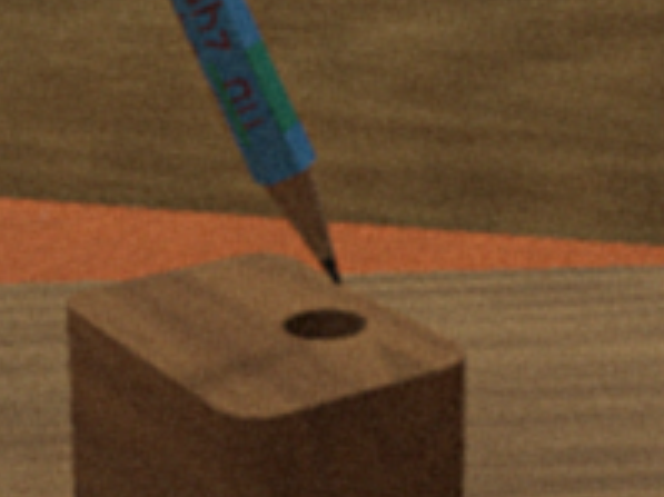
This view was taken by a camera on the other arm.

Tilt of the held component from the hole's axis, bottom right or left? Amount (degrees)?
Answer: 23.2° right

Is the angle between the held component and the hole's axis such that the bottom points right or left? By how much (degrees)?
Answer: 23.2° right

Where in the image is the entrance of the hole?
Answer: [324, 324]

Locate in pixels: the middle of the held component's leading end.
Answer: [338, 284]

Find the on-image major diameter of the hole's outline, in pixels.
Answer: 86

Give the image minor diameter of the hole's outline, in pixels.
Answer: 31

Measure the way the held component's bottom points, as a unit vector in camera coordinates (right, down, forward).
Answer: [0.37, 0.90, 0.23]

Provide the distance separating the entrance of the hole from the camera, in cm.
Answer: 30.0 cm

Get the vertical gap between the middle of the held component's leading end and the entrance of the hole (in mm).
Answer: 7.4

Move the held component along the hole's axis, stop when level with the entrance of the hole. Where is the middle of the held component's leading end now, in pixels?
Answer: [338, 328]
